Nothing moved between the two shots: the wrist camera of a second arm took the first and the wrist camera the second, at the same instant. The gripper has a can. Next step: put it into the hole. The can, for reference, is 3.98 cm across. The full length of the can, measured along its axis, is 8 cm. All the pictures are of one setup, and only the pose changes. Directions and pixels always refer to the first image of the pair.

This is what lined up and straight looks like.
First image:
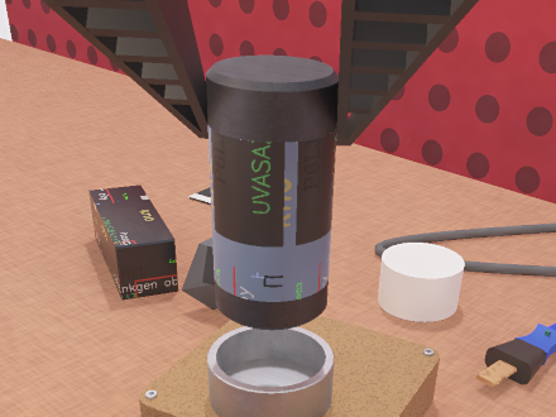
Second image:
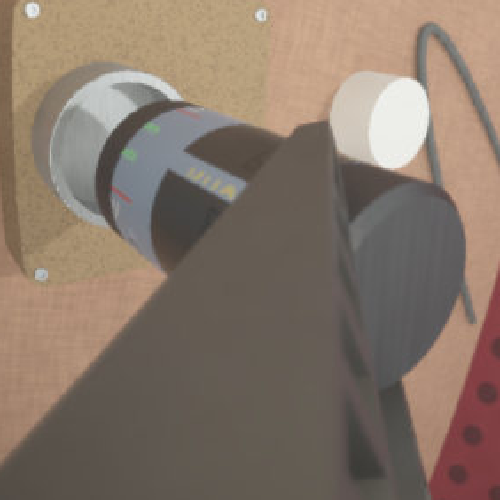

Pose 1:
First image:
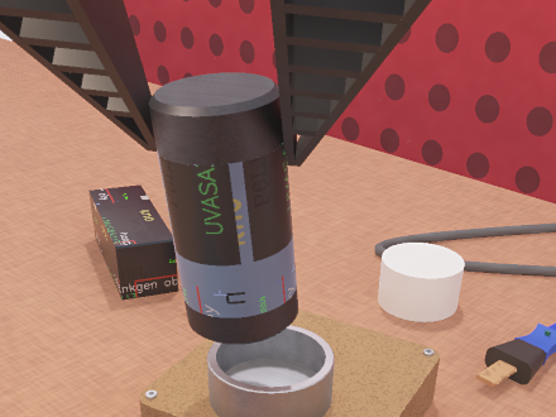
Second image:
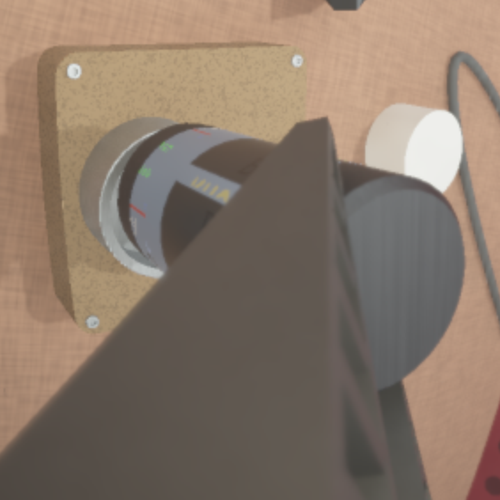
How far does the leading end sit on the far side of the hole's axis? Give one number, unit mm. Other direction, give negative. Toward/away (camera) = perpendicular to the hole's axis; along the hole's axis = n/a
0.6

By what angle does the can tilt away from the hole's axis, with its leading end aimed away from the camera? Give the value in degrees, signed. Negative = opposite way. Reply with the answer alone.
1.5

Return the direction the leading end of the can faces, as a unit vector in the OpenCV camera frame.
[0.06, 0.80, 0.59]

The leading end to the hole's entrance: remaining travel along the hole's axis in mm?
16.1 mm

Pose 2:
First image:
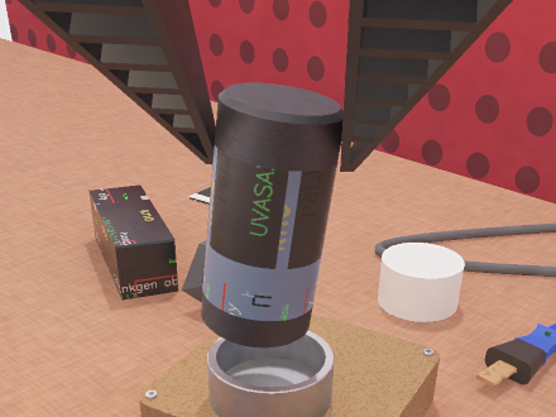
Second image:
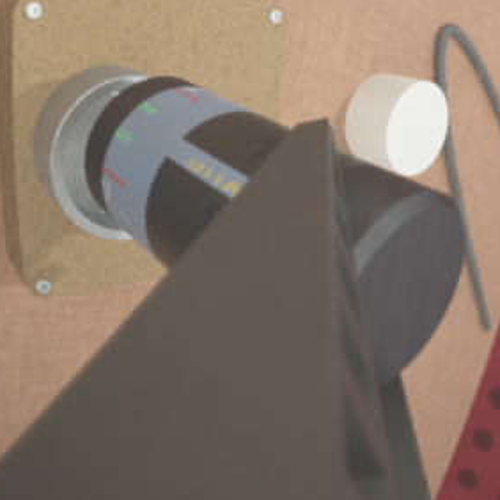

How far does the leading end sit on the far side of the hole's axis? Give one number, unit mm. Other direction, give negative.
3.1

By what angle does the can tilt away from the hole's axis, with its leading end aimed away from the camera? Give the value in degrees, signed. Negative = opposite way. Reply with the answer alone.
-0.8

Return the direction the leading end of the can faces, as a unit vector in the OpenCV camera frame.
[-0.15, 0.83, 0.54]

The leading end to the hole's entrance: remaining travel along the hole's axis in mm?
12.5 mm
